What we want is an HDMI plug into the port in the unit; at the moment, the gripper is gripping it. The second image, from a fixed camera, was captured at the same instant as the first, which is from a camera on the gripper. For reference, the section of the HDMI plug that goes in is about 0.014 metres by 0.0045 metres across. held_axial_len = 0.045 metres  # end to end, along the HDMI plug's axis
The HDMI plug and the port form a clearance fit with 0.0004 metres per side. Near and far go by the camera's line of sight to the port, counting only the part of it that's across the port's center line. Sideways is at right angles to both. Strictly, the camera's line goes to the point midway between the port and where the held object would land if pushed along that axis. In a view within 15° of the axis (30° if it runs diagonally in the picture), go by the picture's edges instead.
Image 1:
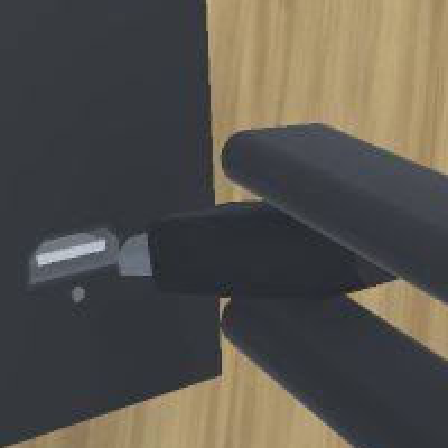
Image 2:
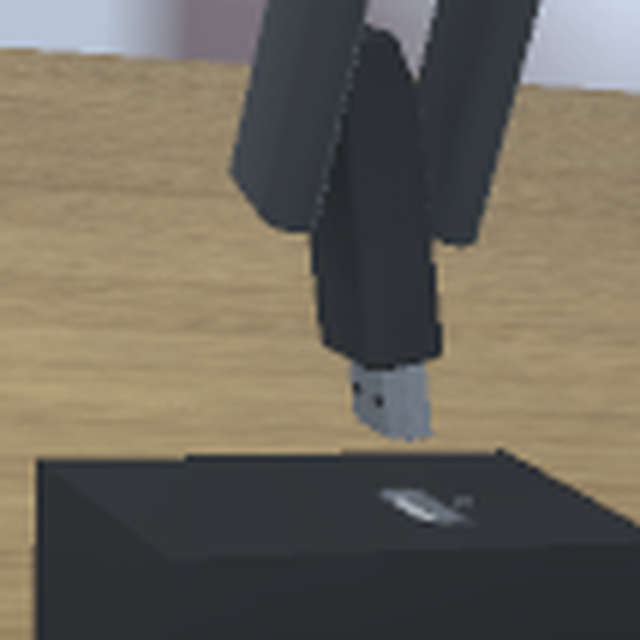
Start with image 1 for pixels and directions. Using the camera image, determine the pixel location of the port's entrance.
(75, 253)

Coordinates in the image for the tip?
(158, 248)

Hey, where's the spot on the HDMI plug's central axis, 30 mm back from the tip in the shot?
(305, 245)

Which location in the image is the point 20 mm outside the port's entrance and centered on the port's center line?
(164, 282)

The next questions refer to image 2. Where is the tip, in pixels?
(390, 426)

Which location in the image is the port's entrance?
(420, 505)

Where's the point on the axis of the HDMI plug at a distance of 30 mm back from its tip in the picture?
(362, 167)

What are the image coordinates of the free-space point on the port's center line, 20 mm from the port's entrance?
(432, 331)

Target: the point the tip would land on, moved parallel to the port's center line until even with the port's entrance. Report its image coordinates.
(386, 486)

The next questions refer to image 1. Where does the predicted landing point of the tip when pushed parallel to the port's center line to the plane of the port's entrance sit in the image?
(128, 239)

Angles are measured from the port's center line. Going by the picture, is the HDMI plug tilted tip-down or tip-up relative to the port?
tip-down

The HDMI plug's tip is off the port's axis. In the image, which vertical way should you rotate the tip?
Up

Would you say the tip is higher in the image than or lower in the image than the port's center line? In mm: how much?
Higher, 4 mm

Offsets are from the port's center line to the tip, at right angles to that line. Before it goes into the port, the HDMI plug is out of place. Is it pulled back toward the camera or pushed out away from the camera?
Pushed out

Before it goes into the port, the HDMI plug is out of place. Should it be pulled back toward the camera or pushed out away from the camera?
Pulled back
